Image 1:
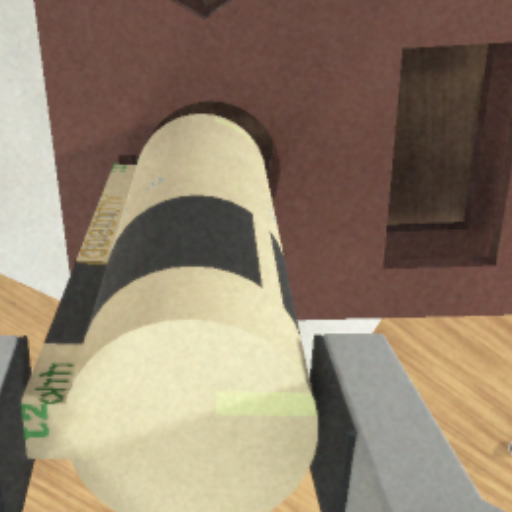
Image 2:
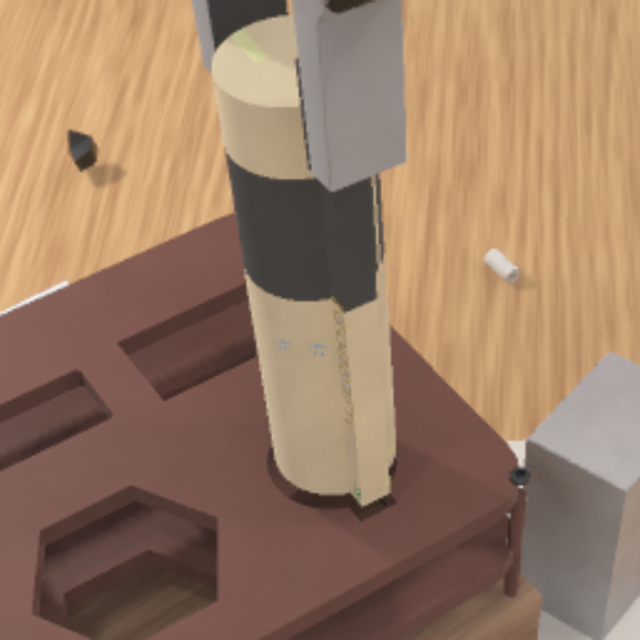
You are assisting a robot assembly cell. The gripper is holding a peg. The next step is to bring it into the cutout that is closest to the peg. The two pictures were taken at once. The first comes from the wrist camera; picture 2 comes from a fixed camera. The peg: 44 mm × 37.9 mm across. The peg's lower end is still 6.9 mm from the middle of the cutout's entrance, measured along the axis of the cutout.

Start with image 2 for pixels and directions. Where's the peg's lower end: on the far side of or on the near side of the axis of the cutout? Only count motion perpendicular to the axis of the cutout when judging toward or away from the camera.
Near side
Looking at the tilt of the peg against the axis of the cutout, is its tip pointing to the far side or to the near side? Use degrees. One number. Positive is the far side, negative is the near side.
-1
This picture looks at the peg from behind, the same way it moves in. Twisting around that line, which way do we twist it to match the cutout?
Counterclockwise.
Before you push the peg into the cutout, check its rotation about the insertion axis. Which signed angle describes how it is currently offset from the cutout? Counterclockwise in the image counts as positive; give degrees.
-3°
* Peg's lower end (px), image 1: [200, 181]
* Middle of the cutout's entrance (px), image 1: [209, 174]
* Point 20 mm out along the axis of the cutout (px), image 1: [207, 195]
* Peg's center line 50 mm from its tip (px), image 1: [197, 241]
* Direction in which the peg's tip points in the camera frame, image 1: [0.05, -0.52, 0.85]
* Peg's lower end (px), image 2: [335, 448]
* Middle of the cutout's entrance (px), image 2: [332, 458]
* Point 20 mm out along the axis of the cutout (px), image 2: [328, 414]
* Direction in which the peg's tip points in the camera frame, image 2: [0.06, 0.60, 0.80]
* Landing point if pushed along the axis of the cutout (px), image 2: [336, 463]
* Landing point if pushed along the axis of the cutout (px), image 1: [201, 175]
